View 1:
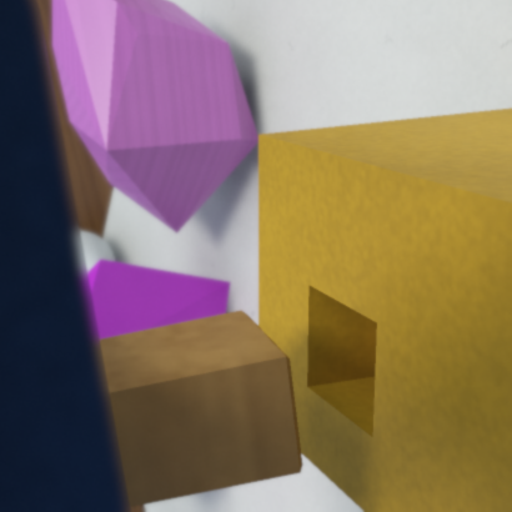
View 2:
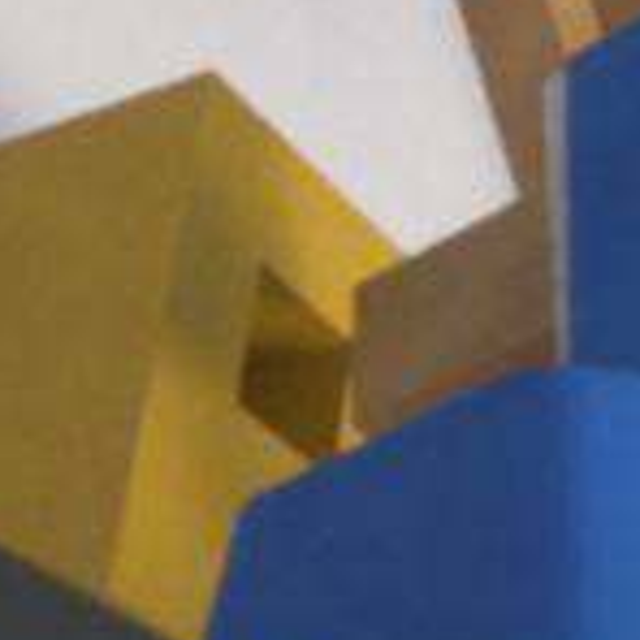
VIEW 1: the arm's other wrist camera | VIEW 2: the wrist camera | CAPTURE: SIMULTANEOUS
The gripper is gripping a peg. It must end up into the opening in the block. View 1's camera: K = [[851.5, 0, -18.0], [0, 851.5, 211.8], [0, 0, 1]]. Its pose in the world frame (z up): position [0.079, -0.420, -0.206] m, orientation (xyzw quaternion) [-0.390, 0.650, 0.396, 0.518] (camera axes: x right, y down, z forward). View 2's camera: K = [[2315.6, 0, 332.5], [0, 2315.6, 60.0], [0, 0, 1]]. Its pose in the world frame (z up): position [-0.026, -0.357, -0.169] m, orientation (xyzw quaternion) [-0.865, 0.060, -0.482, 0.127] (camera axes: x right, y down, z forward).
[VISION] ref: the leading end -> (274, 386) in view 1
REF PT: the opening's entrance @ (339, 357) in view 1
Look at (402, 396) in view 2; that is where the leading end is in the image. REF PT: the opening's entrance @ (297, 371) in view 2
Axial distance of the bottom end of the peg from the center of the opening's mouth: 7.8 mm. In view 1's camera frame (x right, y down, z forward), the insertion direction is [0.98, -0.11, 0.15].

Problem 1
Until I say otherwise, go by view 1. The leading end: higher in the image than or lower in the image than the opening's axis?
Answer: Lower

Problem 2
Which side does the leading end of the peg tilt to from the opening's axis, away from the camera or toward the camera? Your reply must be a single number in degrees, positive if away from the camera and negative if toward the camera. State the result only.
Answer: -10.1

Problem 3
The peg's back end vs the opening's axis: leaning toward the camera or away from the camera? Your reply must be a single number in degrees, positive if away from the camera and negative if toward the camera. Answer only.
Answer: 10.1

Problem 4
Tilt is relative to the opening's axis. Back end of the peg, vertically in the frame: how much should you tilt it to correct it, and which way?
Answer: 3.0°, up

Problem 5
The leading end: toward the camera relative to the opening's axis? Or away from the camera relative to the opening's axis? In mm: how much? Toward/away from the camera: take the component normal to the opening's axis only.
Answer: 3.2 mm toward

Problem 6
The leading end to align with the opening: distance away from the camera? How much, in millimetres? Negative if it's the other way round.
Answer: 3.2

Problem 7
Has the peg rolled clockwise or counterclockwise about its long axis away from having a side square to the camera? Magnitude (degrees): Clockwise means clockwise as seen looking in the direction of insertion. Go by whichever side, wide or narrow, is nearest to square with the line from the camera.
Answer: 29.1 degrees clockwise

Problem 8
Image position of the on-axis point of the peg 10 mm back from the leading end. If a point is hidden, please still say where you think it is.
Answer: (150, 411)

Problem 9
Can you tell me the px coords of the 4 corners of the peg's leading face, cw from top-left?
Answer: (245, 309), (291, 355), (305, 471), (259, 412)

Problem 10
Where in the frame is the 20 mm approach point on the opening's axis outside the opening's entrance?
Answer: (112, 391)

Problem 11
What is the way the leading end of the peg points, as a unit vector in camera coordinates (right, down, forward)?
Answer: [0.98, -0.20, -0.01]

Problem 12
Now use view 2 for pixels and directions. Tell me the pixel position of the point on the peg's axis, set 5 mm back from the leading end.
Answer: (471, 362)

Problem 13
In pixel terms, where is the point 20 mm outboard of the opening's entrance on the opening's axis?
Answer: (594, 294)

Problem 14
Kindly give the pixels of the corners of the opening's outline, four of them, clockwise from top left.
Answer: (260, 259), (353, 342), (334, 484), (236, 403)

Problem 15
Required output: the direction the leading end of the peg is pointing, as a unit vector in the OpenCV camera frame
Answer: [-0.75, 0.45, 0.49]

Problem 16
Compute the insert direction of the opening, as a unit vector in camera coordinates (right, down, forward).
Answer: [-0.82, 0.28, 0.50]

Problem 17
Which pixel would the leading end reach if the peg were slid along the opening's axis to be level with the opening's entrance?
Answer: (290, 424)

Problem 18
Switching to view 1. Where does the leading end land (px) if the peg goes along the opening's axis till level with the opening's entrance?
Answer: (364, 372)
